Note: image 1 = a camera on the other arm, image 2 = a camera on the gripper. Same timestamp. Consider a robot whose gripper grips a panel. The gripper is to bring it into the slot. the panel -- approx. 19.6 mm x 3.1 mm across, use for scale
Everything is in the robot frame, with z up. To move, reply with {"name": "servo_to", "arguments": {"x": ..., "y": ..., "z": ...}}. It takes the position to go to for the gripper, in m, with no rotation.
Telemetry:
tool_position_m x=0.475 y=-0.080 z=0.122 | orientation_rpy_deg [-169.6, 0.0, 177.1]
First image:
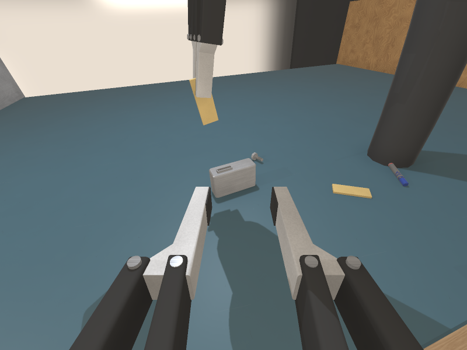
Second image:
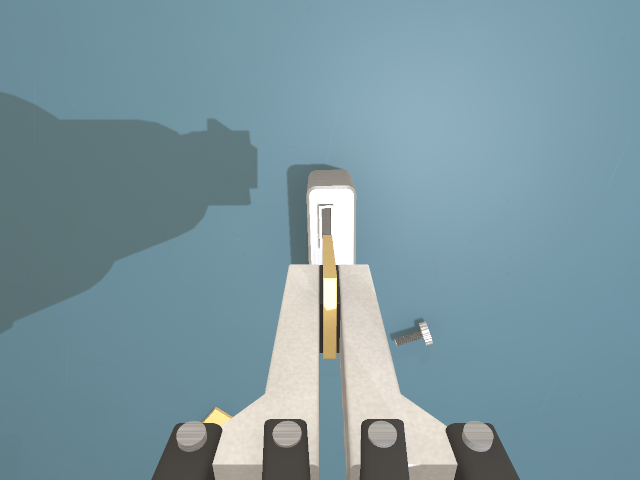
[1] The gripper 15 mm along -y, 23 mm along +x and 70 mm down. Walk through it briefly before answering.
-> Now at x=0.475 y=-0.080 z=0.122
Move by x=0.023 y=-0.015 z=-0.070
x: 0.475 + 0.023 = 0.498
y: -0.080 - 0.015 = -0.095
z: 0.122 - 0.070 = 0.052
Answer: {"name": "servo_to", "arguments": {"x": 0.498, "y": -0.095, "z": 0.052}}
